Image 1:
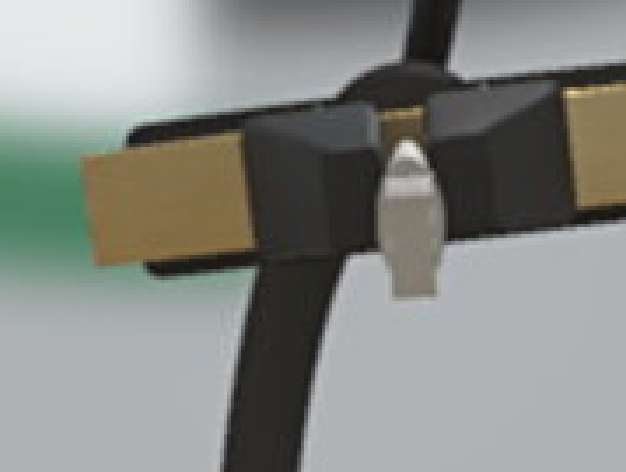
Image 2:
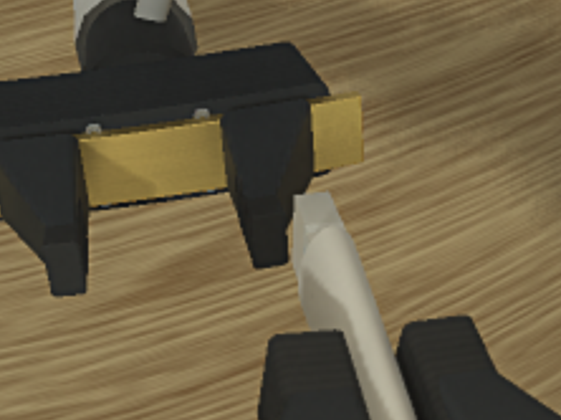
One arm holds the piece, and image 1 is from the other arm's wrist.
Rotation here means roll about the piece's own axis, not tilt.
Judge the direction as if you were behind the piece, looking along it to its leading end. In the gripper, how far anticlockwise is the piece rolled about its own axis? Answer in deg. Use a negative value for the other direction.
4
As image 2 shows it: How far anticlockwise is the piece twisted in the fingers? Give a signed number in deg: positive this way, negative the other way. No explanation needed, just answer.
4
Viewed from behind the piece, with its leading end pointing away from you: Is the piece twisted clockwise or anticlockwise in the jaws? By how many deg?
anticlockwise, 4°
